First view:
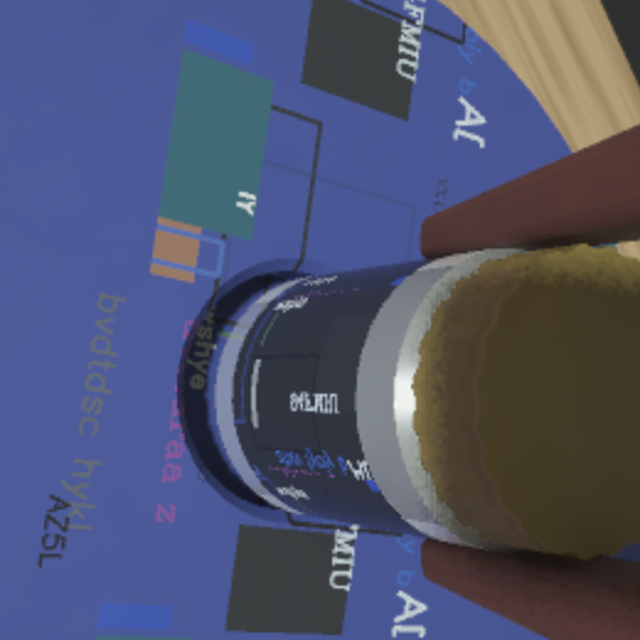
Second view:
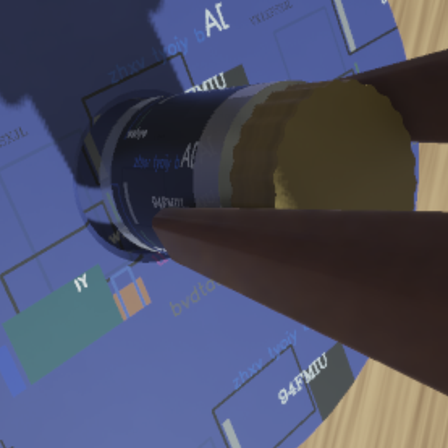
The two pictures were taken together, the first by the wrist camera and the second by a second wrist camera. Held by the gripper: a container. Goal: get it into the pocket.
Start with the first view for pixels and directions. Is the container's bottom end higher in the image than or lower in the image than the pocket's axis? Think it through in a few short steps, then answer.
Leading end at [315, 396], pocket at [298, 390]
Gap along the axis ≈ 5.3 mm
Pushed straight in, it lands at [299, 395]
Its miss has a component of 5.1 px toward the bottom of the picture
Scale that way ≈ 5.9 px/mm
Offset = 5.1 / 5.9 = 0.9 mm
Final answer: lower
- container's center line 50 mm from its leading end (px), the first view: [523, 399]
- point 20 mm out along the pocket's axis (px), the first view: [365, 391]
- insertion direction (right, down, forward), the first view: [-0.56, 0.01, 0.83]
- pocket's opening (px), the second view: [151, 175]
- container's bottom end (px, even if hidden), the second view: [164, 173]
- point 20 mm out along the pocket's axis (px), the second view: [195, 177]
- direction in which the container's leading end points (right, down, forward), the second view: [-0.56, 0.00, 0.83]
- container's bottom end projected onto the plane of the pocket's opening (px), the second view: [153, 173]
